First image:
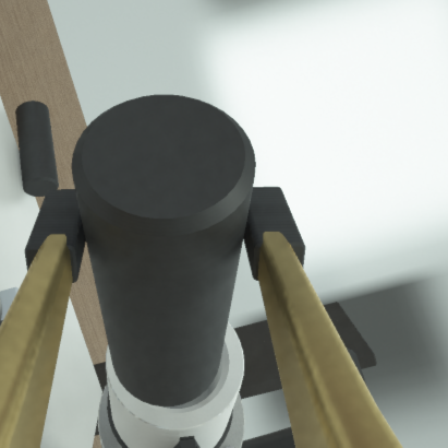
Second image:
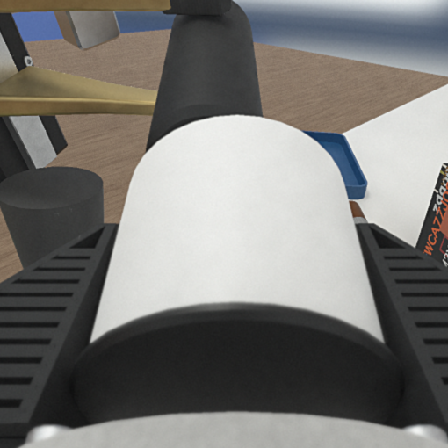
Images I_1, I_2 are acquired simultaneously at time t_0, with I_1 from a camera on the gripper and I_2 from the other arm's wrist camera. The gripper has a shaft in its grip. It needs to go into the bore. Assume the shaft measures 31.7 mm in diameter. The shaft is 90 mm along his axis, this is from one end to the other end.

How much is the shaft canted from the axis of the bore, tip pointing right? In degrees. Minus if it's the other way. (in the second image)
1
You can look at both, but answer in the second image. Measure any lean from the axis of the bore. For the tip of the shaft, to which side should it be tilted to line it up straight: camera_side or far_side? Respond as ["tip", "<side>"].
["tip", "far_side"]
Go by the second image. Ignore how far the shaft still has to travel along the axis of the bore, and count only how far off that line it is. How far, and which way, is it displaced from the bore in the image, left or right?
7.5 mm left
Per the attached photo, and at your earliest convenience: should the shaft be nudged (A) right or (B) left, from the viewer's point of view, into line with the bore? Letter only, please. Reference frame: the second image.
A
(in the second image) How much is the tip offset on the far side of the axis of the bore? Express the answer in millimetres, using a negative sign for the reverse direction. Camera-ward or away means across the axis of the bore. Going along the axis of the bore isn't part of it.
5.1
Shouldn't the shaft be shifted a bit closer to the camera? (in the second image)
Yes
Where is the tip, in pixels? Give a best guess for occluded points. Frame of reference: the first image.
(166, 353)
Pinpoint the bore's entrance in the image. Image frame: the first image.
(174, 357)
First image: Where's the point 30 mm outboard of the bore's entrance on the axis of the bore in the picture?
(179, 315)
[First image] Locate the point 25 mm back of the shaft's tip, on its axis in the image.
(165, 316)
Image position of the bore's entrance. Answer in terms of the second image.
(237, 211)
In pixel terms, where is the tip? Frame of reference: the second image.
(206, 166)
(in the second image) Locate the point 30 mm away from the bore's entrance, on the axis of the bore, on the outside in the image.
(237, 134)
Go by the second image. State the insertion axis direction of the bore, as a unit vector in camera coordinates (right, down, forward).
[0.00, 0.75, -0.67]
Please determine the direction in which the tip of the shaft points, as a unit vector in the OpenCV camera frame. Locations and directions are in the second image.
[0.02, 0.72, -0.70]
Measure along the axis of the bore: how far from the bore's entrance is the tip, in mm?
22.5 mm
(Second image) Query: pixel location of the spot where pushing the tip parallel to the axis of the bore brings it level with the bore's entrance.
(202, 227)
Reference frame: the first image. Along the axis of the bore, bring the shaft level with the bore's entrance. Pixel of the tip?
(163, 382)
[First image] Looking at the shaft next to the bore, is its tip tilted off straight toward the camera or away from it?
Its tip is tilted off away from the camera.
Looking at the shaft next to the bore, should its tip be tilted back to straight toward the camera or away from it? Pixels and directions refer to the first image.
Its tip should be tilted back toward the camera.
